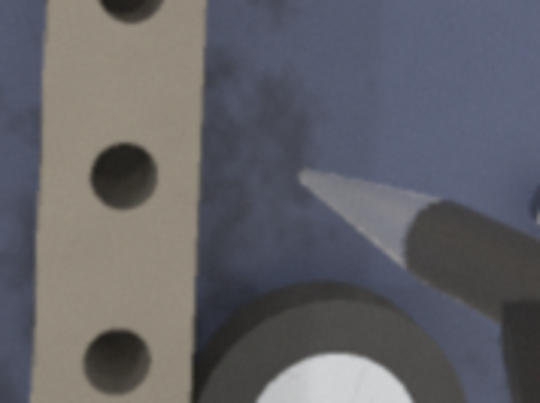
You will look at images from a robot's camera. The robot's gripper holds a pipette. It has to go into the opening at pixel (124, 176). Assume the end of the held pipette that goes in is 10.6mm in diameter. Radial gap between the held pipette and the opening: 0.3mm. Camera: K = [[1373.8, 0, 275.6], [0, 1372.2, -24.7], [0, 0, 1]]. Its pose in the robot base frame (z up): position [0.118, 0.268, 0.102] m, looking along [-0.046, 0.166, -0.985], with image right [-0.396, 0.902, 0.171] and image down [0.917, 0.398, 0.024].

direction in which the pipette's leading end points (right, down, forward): [-0.53, -0.15, 0.83]
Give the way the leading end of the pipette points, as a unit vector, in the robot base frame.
[0.03, -0.40, -0.92]
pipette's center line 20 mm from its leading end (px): [386, 215]
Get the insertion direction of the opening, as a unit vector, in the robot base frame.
[0.00, 0.00, -1.00]
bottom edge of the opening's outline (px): [124, 210]
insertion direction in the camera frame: [-0.17, -0.02, 0.98]
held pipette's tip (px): [304, 175]
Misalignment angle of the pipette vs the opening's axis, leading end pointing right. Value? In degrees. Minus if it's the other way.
-22
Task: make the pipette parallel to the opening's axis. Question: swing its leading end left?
no
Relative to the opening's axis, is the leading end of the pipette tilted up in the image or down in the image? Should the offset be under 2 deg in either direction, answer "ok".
up
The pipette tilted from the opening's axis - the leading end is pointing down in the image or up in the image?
up
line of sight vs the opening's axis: 10 deg
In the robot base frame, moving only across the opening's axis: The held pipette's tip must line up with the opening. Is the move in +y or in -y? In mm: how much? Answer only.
21 mm -y
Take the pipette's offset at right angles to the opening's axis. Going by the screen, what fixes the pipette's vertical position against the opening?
Bring it lower
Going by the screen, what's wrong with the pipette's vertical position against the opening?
It's high
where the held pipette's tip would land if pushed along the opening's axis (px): [272, 147]
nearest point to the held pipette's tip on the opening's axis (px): [136, 209]
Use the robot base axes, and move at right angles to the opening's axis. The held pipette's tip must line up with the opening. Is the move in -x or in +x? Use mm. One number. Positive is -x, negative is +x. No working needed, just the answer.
-14
